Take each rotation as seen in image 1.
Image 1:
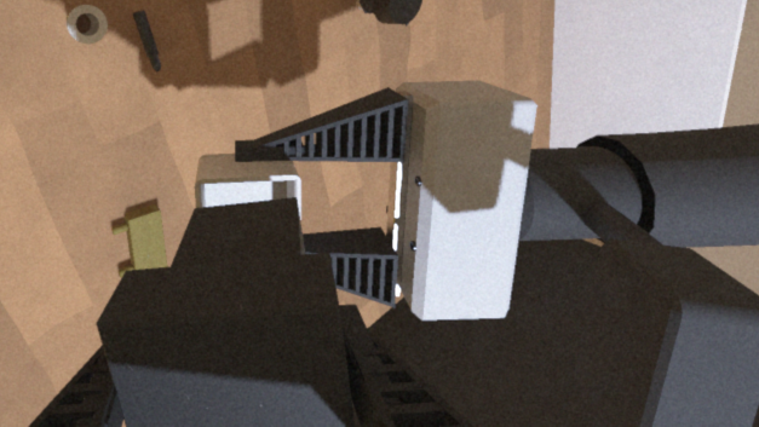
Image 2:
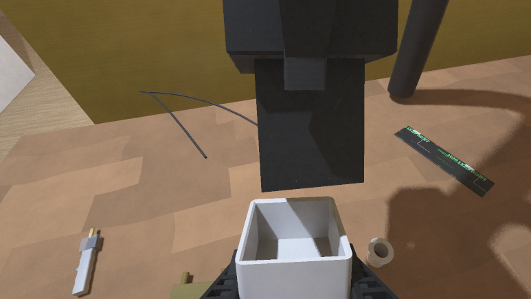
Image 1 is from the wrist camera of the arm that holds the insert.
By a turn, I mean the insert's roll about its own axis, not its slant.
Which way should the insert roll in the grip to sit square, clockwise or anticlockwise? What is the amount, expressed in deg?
8° clockwise
